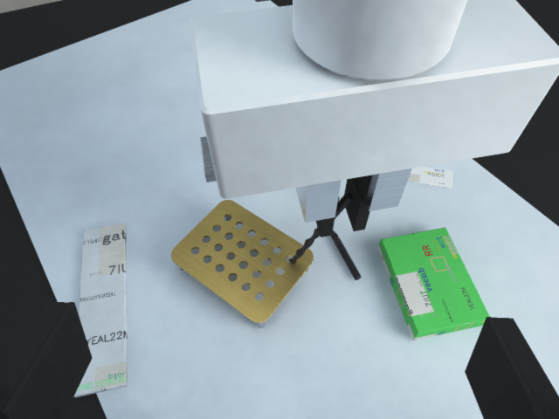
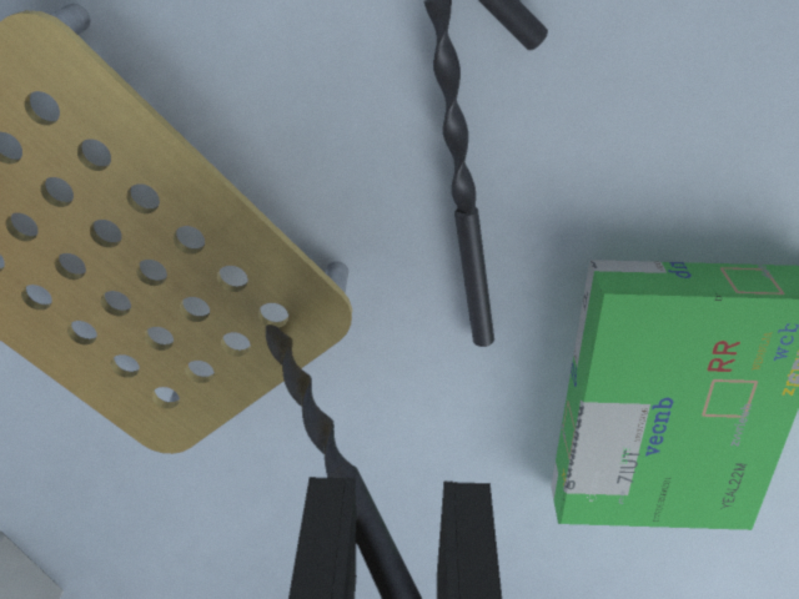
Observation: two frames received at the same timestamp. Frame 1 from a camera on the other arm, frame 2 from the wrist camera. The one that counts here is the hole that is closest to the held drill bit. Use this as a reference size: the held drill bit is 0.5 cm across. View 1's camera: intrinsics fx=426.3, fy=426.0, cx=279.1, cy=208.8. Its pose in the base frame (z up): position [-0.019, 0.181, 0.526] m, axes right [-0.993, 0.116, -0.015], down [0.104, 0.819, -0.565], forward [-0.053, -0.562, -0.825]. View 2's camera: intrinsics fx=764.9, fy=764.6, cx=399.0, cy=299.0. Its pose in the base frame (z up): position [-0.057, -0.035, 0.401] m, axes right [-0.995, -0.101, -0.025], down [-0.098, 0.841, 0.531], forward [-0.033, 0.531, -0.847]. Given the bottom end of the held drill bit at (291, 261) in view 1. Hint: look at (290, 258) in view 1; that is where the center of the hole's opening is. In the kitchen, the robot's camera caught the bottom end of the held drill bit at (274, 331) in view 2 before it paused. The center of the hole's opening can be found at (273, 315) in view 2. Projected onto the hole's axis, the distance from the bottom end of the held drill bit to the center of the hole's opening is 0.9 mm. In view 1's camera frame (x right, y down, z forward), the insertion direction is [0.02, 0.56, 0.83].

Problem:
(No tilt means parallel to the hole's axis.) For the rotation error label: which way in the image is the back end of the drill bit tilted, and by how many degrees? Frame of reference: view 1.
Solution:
Right, 23.9°
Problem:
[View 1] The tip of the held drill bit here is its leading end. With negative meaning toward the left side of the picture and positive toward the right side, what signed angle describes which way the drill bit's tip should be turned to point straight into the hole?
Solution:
+23.9°
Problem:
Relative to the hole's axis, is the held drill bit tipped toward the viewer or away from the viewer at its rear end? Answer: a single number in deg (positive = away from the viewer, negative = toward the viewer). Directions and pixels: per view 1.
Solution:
4.1
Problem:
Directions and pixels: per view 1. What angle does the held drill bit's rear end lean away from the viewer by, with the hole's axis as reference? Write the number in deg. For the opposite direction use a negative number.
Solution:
4.1
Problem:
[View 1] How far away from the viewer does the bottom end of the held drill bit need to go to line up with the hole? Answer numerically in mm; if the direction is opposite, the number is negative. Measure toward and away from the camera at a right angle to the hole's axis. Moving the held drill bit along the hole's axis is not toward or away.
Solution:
3.0
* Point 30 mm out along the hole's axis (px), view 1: (290, 235)
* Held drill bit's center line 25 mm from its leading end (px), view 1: (308, 242)
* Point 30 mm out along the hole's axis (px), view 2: (243, 415)
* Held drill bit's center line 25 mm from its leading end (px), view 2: (312, 410)
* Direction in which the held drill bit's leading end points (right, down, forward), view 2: [-0.39, -0.52, 0.76]
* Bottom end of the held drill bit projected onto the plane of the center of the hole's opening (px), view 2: (275, 328)
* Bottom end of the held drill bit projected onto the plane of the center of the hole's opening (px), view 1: (291, 262)
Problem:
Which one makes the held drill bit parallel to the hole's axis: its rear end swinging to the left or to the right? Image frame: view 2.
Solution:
Left
